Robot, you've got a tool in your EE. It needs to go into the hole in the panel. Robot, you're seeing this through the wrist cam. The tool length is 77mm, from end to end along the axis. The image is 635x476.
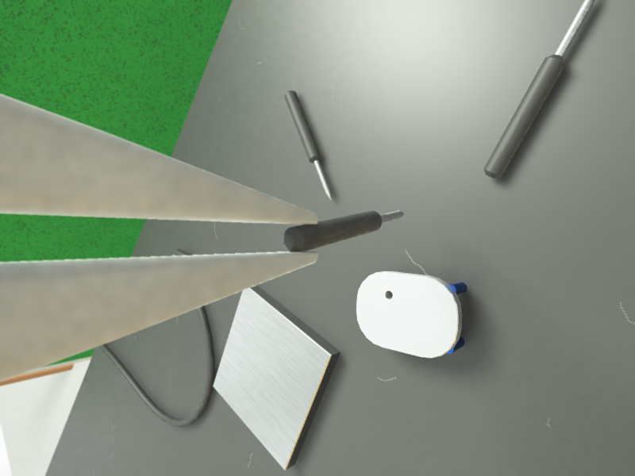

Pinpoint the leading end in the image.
(403, 213)

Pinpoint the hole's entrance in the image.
(388, 295)

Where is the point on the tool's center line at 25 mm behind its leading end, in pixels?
(376, 220)

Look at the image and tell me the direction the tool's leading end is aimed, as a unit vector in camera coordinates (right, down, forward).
[0.60, -0.15, 0.79]

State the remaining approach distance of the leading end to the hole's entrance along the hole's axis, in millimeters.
6.5 mm

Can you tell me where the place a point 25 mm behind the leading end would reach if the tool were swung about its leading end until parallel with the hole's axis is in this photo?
(373, 210)

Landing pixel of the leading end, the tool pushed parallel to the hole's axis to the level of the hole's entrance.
(410, 214)

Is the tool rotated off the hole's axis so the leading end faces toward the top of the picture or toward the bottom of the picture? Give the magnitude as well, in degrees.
up, 9°

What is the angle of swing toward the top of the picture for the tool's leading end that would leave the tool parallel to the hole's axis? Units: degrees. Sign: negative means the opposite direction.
-9

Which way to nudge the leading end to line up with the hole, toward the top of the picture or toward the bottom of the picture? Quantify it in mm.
down, 36.4 mm

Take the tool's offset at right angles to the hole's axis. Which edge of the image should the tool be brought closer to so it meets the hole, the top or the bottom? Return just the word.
bottom

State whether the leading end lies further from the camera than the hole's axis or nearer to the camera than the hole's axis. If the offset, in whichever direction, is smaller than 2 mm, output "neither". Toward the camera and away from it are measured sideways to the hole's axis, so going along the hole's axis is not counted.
nearer

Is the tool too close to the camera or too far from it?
Too close

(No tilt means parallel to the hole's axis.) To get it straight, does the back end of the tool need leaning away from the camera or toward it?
Away from the camera

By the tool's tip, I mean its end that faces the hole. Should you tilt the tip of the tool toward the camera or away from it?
toward
